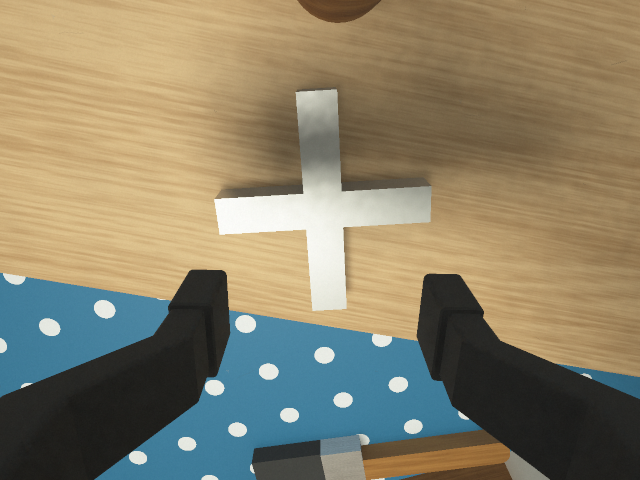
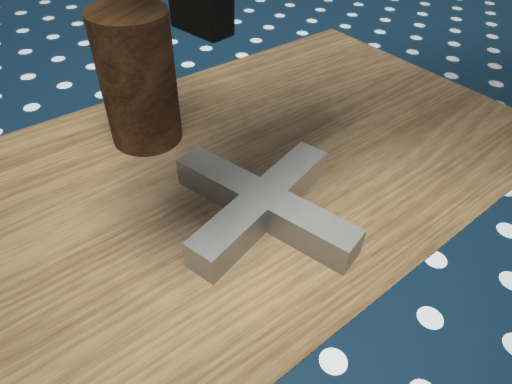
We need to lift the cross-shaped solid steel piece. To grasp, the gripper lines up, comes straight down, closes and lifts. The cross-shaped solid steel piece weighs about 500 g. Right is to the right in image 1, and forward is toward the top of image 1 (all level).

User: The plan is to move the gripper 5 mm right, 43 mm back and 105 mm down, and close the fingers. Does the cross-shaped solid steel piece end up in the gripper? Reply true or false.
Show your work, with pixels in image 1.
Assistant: Open fingertips: (279, 274) and (380, 276)
Their height above the table: 9 mm
Way in: clear.
The fingers overlap it by 9 mm from their tips.
Width at the pads: 19 mm
Once gripped, the pads press on it head-on.
Weight: about 500 g
Center of mass: (323, 205), 39 mm horizontally from the middle of where it's gripped
The pads can hold that.
Answer: true

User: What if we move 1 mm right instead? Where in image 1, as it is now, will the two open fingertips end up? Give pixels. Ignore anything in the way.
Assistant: (232, 303) and (422, 307)

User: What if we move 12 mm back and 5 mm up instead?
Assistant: (229, 350) and (419, 352)

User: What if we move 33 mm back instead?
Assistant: (236, 396) and (410, 398)

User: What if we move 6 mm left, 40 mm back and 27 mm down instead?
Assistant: (234, 360) and (380, 362)
